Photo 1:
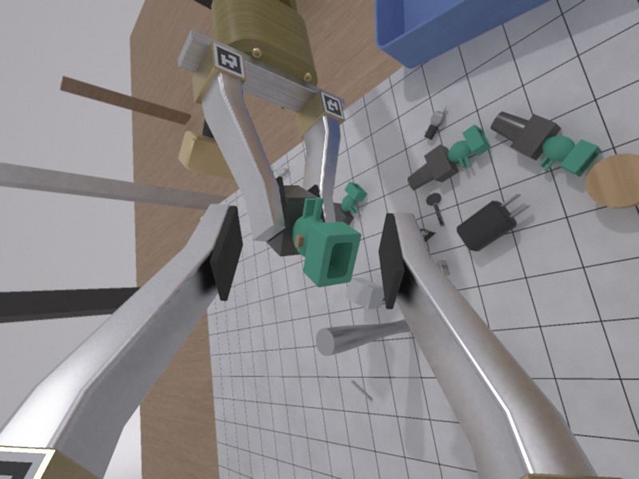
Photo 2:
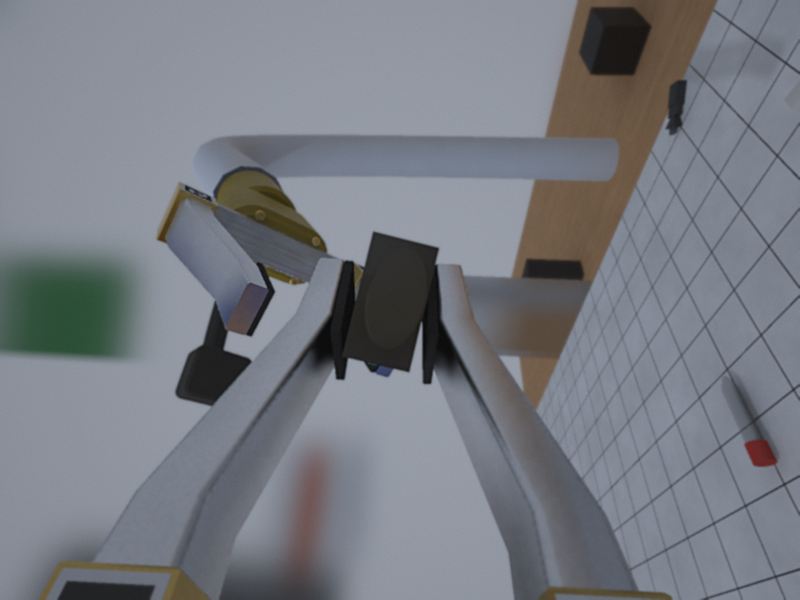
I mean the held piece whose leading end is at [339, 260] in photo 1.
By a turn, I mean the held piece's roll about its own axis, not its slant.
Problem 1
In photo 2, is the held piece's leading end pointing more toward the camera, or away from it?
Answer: Away
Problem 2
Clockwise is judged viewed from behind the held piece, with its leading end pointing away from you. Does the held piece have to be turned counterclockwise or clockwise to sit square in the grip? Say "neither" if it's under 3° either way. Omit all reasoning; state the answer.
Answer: Counterclockwise
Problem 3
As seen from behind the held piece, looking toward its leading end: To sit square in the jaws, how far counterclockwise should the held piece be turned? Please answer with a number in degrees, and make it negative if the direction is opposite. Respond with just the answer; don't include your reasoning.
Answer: +11
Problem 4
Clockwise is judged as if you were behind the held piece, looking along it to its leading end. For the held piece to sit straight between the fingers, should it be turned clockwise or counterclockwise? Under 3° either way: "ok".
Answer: Counterclockwise
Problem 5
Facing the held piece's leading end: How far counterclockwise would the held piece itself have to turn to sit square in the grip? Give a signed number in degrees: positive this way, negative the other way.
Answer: -11
